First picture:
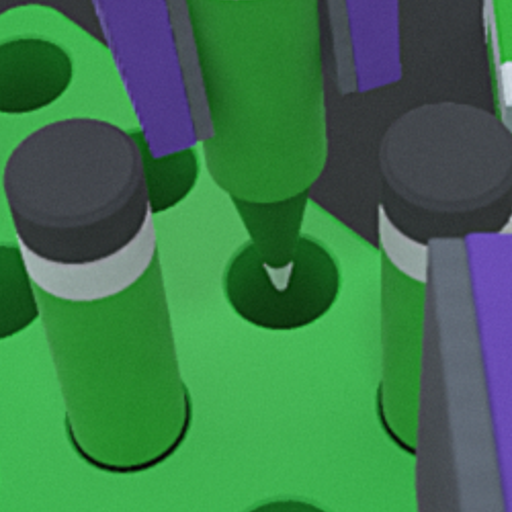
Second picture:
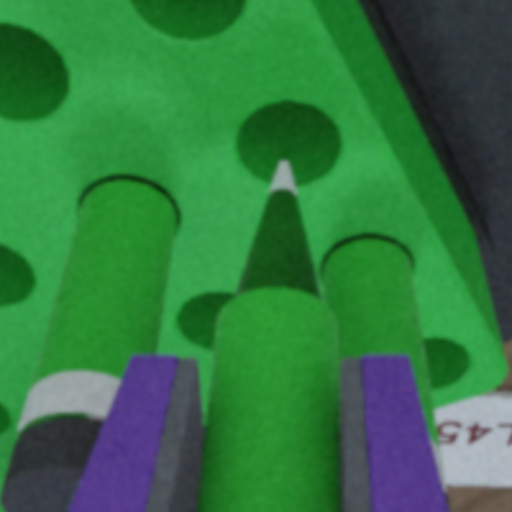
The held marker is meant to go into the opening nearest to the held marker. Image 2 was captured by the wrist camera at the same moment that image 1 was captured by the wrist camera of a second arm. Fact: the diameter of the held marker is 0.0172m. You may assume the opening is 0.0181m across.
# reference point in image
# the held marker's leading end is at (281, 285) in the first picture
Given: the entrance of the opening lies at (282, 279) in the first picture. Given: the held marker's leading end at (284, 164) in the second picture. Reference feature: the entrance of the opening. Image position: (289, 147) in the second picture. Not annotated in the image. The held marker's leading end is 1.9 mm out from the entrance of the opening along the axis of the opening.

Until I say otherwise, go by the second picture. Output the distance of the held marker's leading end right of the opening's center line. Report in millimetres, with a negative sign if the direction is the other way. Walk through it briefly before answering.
Leading end at (284, 164), opening at (289, 147)
Gap along the axis ≈ 1.9 mm
Pushed straight in, it lands at (284, 158)
Its miss has a component of 4.9 px left
Scale that way ≈ 5.8 px/mm
Offset = 4.9 / 5.8 = 0.8 mm
=> -0.8
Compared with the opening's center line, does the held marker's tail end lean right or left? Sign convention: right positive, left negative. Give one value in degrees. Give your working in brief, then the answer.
Leading end at (284, 164)
50 mm back along its center line: (273, 410)
If it were straight, that would be at (283, 398)
The difference has a component of 10.3 px left
At about 7.75 px/mm, that's 10.3 / 7.75 = 1.3 mm
Its tail end leans asin(1.3 / 50) = 1° that way, so its leading end points right
=> -1
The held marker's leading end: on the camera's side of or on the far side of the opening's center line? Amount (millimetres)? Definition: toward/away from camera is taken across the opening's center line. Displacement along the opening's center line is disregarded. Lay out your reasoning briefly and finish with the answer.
The second picture: leading end at (284, 164), opening at (289, 147)
The first picture: leading end at (281, 285), opening at (282, 279)
Let g be the gap along the axis, d the offset away from the second picture's camera, and s the offset to the right in the second picture
s ≈ -0.8 mm
In the second picture it looks 2.9 mm out along the axis: 0.58 g + 0.81 d = 2.9
In the first picture it looks -0.9 mm out along the axis: 0.57 g - 0.8 d + 0.2 s = -0.9
Solving: g = 1.9 mm, d = 2.2 mm
=> 2.2 mm to the far side
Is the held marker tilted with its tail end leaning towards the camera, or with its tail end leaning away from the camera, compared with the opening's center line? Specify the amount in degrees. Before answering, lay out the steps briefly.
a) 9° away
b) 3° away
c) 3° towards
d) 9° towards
If it were straight, the held marker would be seen about 37° from end-on
It's seen about 40° from end-on
Its tail end leans 40 - 37 = 3° away from the camera, so its leading end points towards the camera
=> b
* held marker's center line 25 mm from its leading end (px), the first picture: (270, 195)
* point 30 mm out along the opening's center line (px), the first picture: (272, 161)
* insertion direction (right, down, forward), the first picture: [0.05, 0.70, 0.72]
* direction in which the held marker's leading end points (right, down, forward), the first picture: [0.06, 0.65, 0.76]
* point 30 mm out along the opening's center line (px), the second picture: (289, 268)
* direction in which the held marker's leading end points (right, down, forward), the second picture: [0.00, -0.70, 0.72]
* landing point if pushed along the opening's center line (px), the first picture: (281, 291)
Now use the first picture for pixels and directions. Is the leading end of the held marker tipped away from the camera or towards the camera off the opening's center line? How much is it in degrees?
3° away
